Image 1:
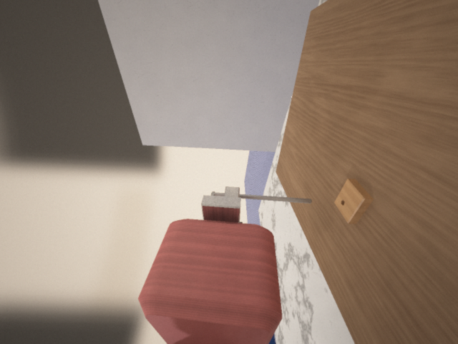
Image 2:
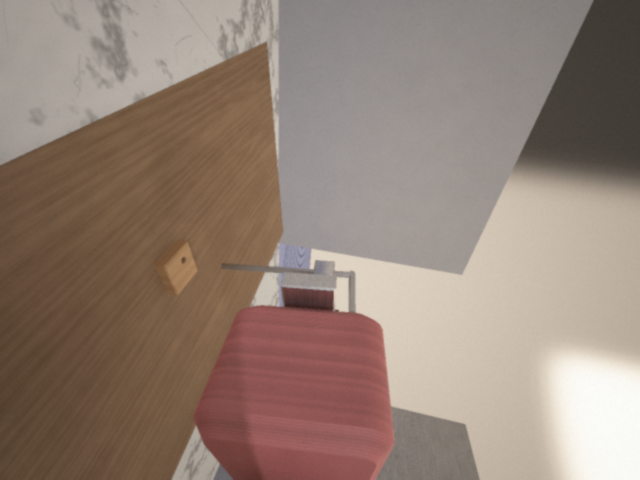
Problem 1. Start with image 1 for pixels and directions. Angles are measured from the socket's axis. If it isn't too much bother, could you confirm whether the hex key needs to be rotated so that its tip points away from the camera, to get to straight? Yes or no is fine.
Yes
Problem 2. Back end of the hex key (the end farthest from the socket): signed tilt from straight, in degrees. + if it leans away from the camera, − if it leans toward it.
7°
